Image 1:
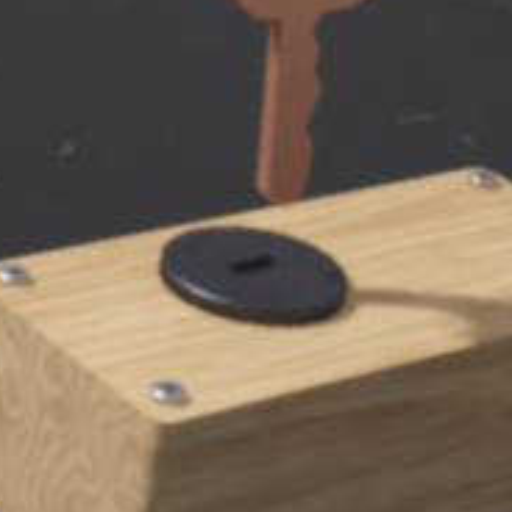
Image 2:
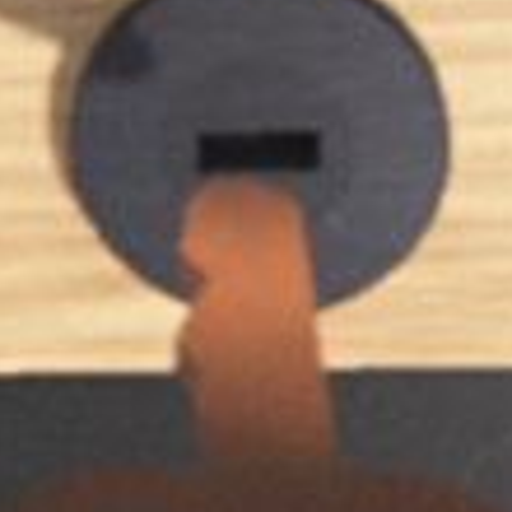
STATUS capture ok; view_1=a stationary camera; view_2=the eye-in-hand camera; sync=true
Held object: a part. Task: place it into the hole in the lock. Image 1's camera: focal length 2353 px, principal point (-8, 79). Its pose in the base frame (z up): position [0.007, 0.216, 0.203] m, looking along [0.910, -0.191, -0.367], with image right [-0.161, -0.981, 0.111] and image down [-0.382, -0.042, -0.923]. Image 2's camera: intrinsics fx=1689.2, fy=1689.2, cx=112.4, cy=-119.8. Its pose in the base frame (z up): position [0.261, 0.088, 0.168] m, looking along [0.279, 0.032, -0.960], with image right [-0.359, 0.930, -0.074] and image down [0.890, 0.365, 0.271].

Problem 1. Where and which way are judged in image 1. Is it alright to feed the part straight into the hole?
No. Tilt the part's back end 4° right, pivoting on its leading end. Turn it 4° counterclockwise, as seen from its back end. Shift the part 2.6 mm left. Then guide it straight in.
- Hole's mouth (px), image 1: (254, 265)
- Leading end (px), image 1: (283, 203)
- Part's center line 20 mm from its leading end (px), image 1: (294, 76)
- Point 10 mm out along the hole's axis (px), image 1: (265, 205)
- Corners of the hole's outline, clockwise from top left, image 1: (224, 265), (271, 255), (285, 264), (238, 275)
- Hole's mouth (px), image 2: (258, 151)
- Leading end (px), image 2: (230, 195)
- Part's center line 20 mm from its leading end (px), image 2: (245, 375)
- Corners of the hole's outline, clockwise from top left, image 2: (194, 132), (320, 129), (322, 170), (196, 173)
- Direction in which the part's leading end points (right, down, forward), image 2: [0.02, -0.33, 0.94]
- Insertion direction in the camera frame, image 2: [0.07, -0.27, 0.96]
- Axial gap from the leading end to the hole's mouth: 10.8 mm
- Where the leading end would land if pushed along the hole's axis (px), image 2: (231, 129)
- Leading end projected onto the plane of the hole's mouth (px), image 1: (272, 268)
